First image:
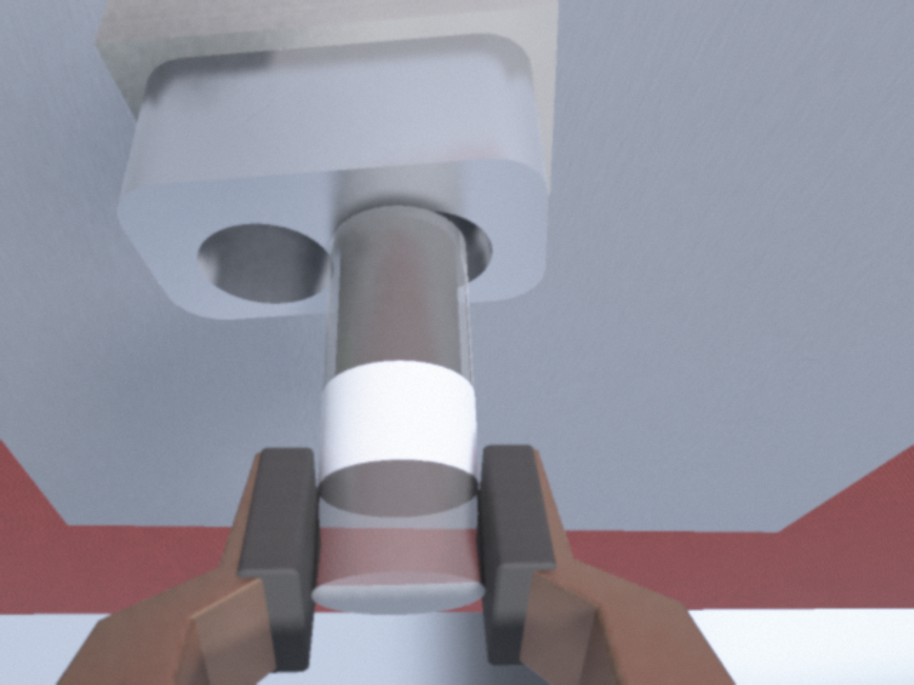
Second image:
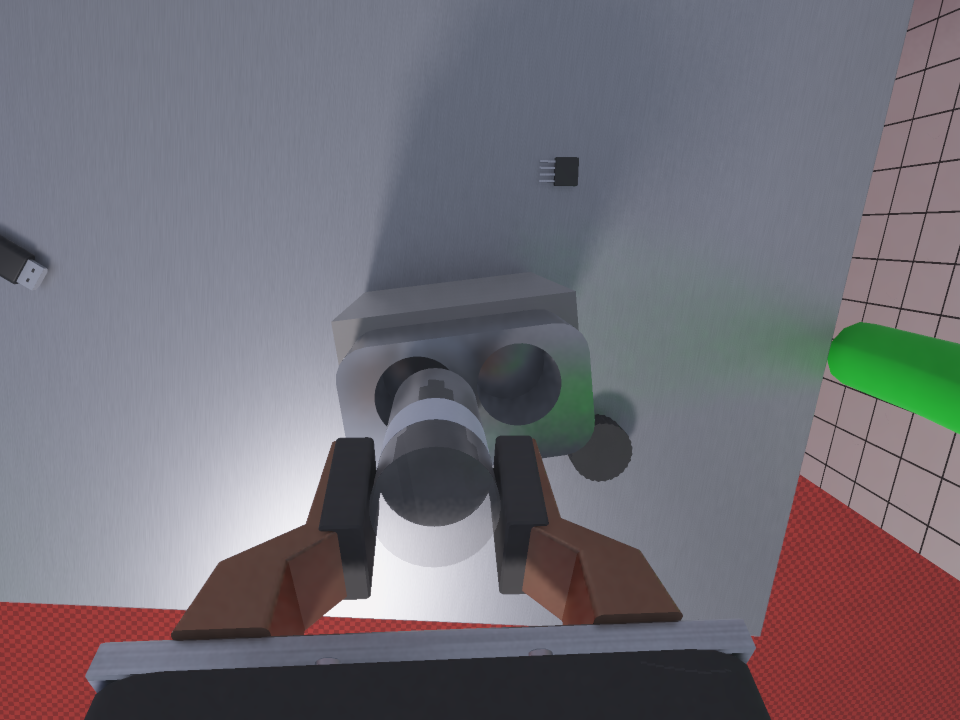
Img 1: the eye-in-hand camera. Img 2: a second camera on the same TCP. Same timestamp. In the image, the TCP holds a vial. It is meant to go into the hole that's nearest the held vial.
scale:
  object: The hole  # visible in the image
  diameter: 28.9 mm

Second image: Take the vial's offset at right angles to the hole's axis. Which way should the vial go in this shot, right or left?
It should go left.
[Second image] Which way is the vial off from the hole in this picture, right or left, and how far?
Right, 6.0 mm
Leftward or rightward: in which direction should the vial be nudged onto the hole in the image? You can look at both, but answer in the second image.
Leftward
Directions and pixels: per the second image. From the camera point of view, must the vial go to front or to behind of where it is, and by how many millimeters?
To front, 3.0 mm
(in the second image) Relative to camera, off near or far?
Far
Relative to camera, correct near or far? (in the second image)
Near
